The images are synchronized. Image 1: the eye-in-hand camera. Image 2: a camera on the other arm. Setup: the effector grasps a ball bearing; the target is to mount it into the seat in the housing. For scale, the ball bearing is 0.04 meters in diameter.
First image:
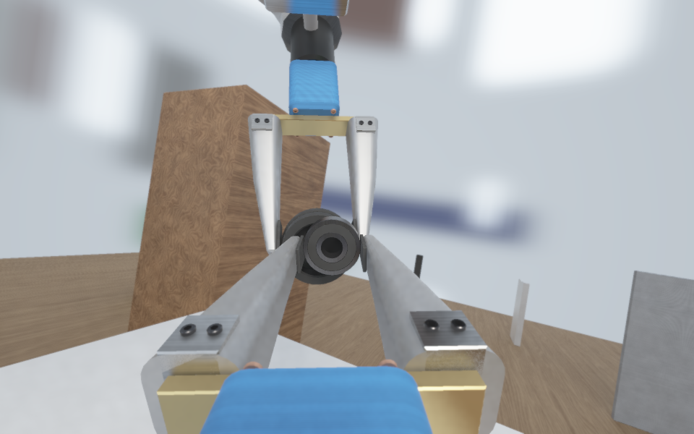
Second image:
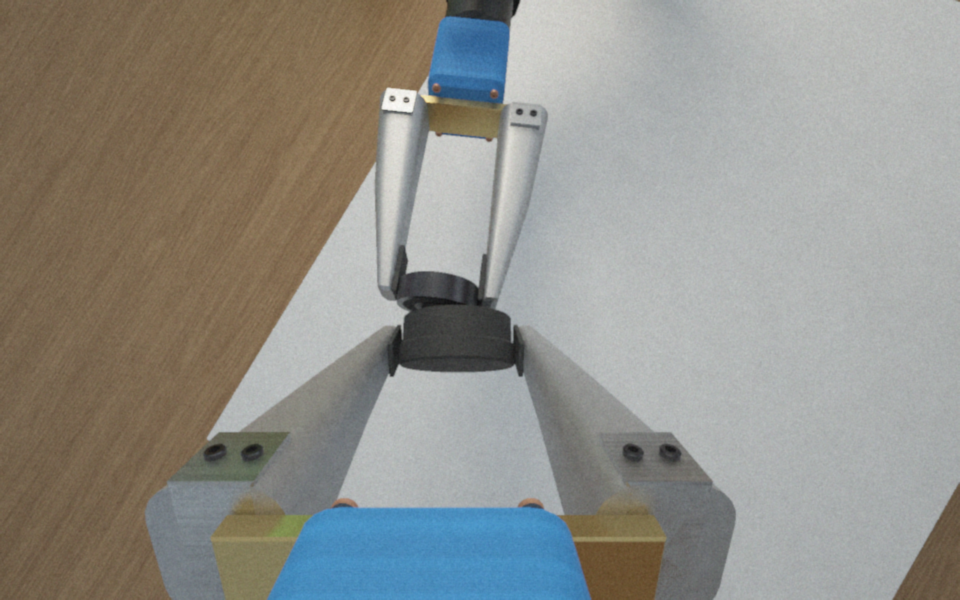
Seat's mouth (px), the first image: (318, 250)
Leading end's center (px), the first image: (332, 243)
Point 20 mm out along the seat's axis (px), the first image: (319, 259)
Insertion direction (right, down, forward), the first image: [-0.11, -0.19, 0.98]
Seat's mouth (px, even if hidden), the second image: (457, 319)
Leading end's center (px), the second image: (436, 308)
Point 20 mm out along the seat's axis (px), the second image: (457, 282)
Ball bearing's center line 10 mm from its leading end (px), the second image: (439, 289)
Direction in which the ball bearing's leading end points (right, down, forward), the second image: [-0.11, 0.95, -0.28]
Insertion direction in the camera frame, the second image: [0.00, 0.96, -0.29]
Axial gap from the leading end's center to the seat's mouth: 4 mm
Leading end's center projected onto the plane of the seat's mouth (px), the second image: (436, 316)
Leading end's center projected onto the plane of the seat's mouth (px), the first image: (331, 241)
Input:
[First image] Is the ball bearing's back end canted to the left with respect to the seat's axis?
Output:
Yes
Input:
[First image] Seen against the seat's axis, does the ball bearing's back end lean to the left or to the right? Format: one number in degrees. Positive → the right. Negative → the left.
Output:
-6
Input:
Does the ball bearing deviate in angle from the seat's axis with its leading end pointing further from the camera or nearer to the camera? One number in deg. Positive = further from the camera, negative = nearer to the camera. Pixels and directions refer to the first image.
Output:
1
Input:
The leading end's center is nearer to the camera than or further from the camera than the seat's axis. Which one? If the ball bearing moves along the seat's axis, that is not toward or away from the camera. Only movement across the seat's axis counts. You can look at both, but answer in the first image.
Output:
Nearer
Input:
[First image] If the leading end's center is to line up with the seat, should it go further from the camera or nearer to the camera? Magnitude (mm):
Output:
Further, 5 mm
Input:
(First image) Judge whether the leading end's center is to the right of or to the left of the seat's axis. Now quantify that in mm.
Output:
Right, 11 mm
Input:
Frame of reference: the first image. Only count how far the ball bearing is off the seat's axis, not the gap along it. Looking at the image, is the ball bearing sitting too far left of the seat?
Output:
No
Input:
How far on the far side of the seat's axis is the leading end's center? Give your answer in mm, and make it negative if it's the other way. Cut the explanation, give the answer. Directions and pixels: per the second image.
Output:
-6
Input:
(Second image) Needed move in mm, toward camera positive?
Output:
-6 mm
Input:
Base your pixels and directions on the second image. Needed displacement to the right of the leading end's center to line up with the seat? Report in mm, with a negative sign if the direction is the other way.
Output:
11
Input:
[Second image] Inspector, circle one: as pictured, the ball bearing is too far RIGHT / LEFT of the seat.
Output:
Left
